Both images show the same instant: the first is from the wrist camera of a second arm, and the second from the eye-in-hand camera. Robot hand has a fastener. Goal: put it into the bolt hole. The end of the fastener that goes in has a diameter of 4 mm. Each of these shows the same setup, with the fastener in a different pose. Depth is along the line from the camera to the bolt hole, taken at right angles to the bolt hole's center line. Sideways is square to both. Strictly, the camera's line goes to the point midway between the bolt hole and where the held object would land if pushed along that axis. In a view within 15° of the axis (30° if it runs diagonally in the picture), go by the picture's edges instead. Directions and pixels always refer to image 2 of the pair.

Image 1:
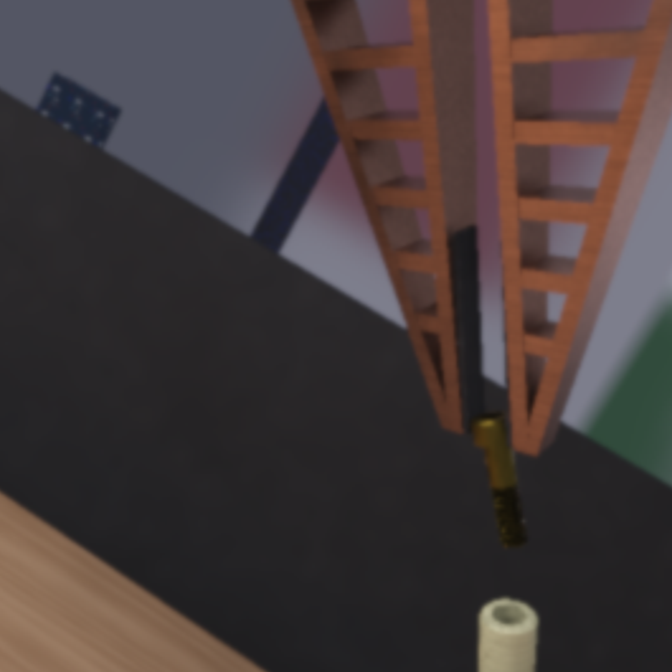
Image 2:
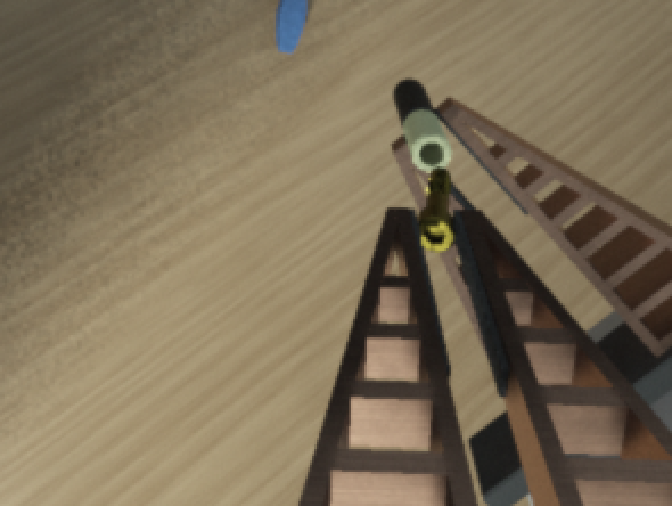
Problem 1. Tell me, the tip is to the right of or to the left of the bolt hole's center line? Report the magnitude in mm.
0.0 mm
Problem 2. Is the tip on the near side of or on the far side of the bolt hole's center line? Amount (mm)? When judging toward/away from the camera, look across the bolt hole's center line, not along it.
Near side, 1.3 mm
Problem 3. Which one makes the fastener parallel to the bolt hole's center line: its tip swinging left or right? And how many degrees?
Left, 13 degrees
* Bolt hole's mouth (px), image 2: (431, 153)
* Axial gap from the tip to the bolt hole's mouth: 10.9 mm

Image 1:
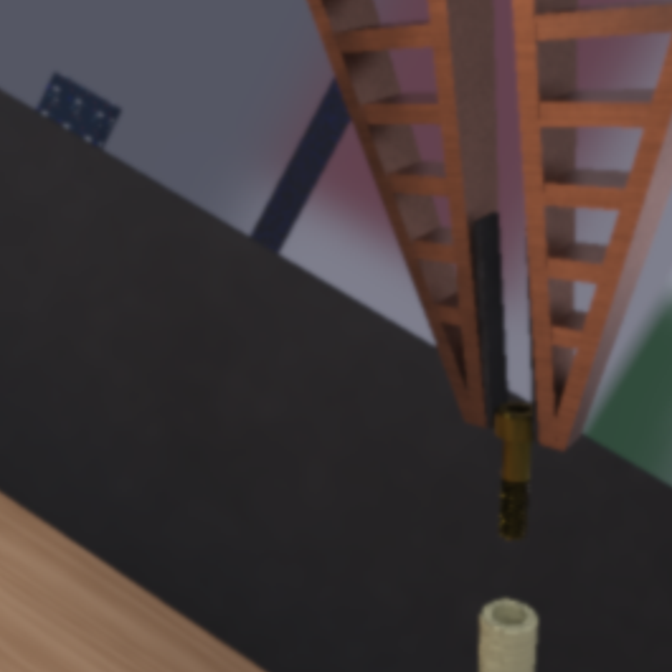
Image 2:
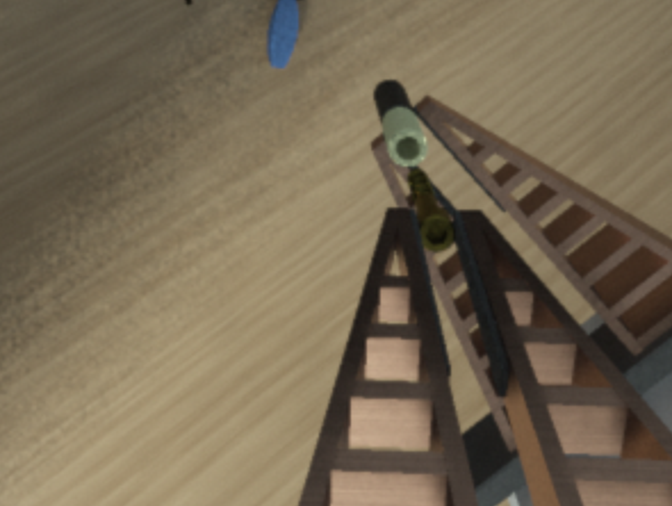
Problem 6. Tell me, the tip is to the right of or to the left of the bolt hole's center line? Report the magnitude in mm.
Left, 0.2 mm
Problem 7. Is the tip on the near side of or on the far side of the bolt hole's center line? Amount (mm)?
Near side, 0.3 mm
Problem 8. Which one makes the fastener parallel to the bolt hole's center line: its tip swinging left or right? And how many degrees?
0 degrees
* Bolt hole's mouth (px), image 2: (408, 148)
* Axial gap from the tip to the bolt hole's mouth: 12.8 mm
